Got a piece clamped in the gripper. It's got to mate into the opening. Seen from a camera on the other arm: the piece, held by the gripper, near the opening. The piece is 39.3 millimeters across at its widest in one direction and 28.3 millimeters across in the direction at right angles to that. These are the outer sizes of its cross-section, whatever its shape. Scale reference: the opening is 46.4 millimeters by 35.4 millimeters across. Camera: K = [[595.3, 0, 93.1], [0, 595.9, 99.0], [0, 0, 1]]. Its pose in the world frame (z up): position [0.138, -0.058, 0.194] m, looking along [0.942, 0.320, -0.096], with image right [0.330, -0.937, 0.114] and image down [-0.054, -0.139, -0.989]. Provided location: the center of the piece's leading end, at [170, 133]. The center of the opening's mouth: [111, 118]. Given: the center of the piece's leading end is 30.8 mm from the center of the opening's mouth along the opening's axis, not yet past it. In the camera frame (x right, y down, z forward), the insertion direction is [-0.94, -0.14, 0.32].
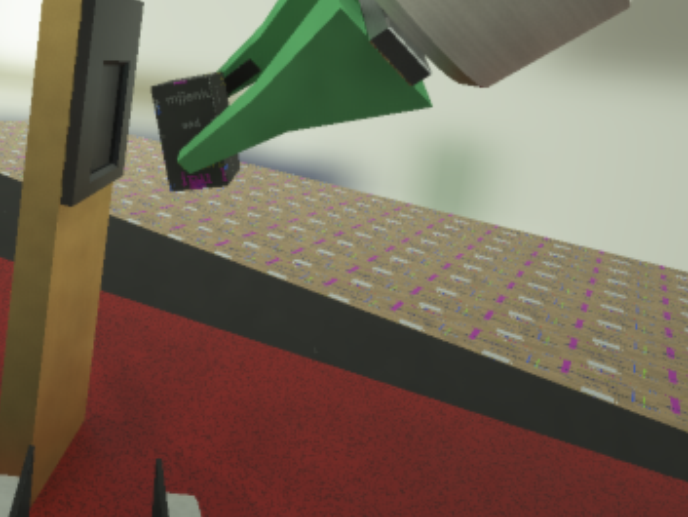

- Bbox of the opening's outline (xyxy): [91, 65, 128, 177]
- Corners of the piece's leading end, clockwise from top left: [150, 86], [170, 80], [188, 174], [170, 192]
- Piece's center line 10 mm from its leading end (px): [195, 129]
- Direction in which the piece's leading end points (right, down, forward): [-0.90, 0.16, 0.40]
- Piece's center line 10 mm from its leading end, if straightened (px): [195, 137]
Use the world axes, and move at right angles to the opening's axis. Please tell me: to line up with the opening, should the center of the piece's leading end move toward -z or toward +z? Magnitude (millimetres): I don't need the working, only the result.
-z, 1 mm
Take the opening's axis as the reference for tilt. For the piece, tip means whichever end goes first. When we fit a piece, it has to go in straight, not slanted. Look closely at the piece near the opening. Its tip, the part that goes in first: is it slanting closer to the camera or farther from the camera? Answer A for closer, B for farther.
B
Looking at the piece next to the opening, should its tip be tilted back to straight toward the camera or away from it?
Its tip should be tilted back toward the camera.
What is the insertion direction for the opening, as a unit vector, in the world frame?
[0.00, 1.00, 0.00]
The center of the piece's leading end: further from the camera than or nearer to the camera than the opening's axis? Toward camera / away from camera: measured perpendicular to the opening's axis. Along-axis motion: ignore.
Nearer
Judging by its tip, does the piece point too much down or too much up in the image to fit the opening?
down
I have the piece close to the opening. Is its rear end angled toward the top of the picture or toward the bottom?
Top
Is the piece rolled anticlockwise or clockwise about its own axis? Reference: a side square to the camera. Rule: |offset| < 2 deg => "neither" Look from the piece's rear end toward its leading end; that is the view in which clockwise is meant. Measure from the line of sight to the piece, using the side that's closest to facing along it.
Anticlockwise
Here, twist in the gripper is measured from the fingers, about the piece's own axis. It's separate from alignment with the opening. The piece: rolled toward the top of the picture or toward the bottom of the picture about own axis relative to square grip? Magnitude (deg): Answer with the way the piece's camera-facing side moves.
Up, 23 deg
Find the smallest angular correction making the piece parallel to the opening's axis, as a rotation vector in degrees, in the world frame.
[17, 0, 4]
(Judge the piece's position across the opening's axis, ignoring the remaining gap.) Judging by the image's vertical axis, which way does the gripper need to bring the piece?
Up
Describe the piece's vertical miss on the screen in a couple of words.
Too far down
